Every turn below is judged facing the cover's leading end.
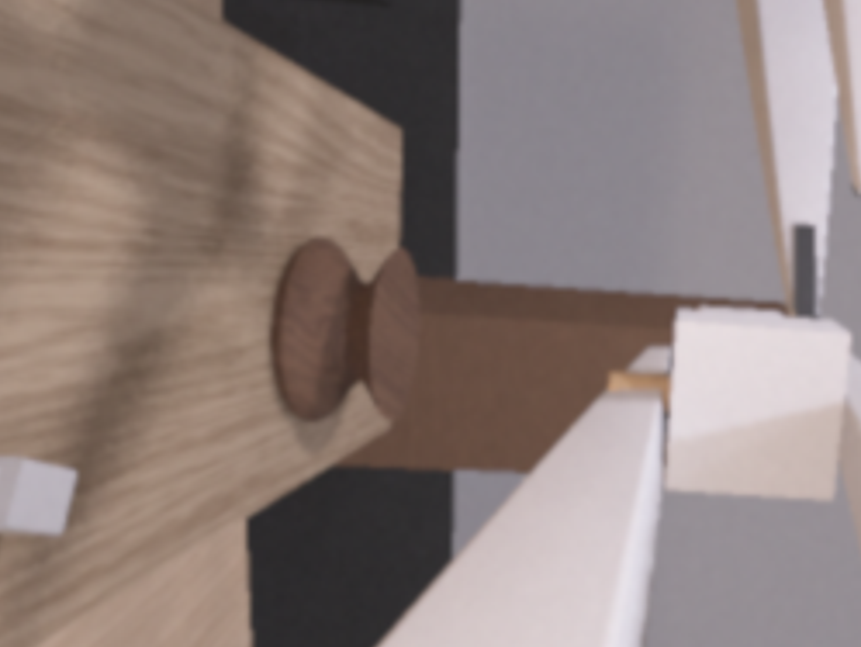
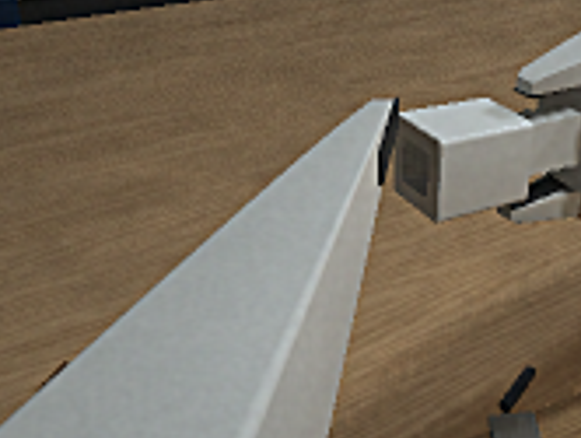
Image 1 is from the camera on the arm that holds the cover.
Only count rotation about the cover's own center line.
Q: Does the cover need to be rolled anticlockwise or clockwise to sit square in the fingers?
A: clockwise
